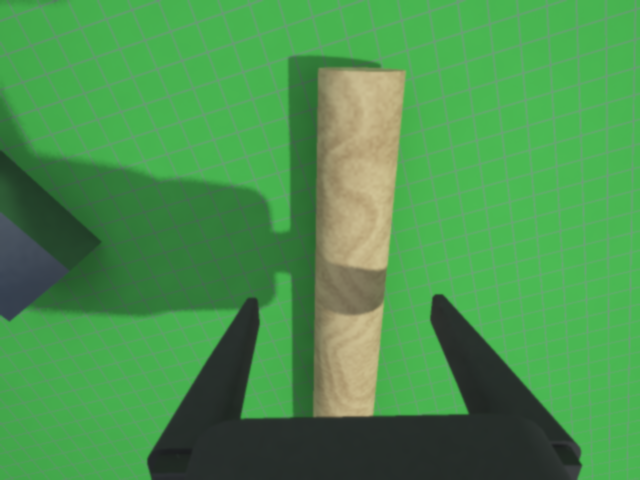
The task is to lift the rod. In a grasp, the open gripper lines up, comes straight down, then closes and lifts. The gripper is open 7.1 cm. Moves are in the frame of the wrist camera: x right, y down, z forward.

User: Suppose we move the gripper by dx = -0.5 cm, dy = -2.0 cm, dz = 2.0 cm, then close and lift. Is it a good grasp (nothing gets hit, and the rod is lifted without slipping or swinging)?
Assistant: Yes.

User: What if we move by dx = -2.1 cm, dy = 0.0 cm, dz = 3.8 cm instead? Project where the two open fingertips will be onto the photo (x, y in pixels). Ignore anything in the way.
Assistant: (227, 298) and (368, 295)

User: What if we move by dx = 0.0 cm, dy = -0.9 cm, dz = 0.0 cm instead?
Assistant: (259, 288) and (431, 285)

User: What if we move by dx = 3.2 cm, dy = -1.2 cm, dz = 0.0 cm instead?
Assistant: (336, 280) and (508, 277)

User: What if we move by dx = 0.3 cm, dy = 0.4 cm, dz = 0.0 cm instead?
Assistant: (266, 321) and (438, 318)

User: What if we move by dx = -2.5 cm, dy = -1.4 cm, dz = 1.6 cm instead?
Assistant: (209, 272) and (366, 269)

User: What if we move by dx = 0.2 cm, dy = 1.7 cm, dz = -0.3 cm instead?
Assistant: (262, 355) and (437, 351)
